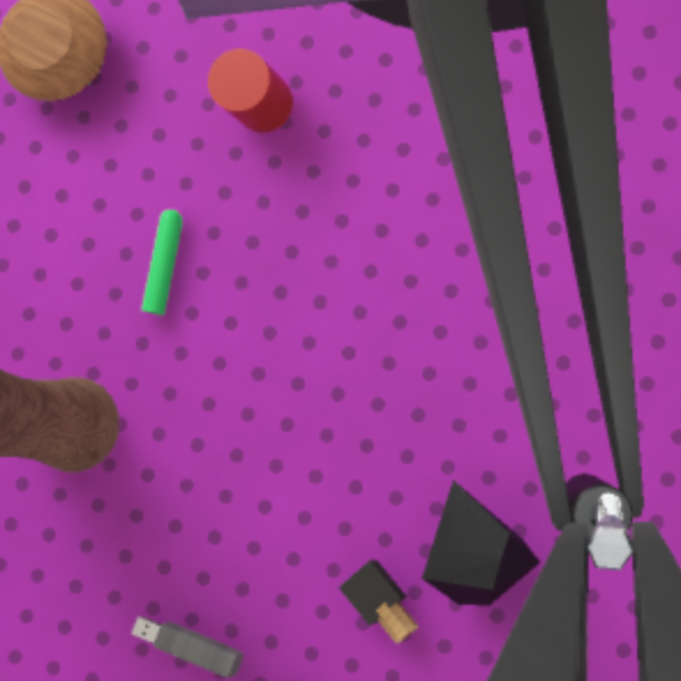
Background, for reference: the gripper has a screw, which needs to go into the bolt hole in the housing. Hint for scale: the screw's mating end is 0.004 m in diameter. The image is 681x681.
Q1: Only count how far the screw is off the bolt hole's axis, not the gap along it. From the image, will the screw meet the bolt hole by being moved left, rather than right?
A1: Yes
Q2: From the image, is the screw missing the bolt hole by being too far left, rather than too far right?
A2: No
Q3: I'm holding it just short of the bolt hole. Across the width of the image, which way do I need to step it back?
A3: To the left.
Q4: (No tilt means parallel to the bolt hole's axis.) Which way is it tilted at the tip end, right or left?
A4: right
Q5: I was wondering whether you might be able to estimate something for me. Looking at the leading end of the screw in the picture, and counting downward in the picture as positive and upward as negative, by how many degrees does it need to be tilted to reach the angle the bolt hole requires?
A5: +9.2°
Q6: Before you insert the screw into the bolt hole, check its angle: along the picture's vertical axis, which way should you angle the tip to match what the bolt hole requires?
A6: Down
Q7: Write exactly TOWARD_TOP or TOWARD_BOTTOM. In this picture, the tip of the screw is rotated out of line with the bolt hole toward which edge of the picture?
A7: TOWARD_TOP
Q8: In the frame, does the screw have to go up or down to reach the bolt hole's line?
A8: It has to go down in the frame.
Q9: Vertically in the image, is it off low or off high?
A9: High
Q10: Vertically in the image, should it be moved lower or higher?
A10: Lower
